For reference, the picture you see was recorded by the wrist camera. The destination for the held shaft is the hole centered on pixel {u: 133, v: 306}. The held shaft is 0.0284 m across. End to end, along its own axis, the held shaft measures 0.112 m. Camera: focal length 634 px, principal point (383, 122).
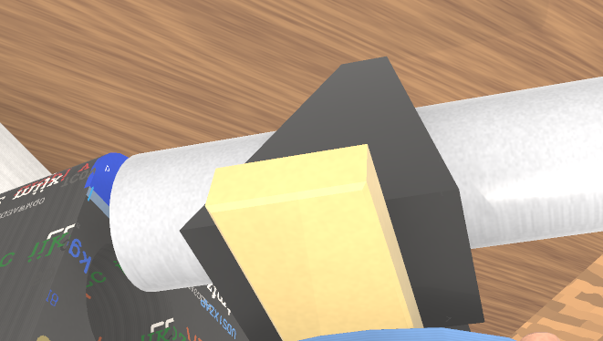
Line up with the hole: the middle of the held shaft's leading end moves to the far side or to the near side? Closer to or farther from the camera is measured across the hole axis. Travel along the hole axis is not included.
Far side
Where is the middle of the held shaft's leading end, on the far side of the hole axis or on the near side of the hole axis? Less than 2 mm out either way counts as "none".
none
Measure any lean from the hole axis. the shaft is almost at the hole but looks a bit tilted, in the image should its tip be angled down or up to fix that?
its tip should be angled down.
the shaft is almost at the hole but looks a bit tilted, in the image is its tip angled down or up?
its tip is angled up.
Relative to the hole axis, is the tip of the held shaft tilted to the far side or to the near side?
Near side
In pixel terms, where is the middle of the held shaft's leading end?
(149, 221)
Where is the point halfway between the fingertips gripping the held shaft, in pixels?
(387, 142)
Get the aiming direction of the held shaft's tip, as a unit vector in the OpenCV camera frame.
[-0.98, 0.16, 0.13]
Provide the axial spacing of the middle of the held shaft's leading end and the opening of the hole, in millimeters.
9.6 mm
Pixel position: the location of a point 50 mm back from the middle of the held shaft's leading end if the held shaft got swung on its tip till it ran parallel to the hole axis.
(374, 142)
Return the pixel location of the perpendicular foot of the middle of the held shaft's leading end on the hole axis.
(174, 293)
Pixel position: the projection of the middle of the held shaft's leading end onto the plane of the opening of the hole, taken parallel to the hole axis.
(108, 235)
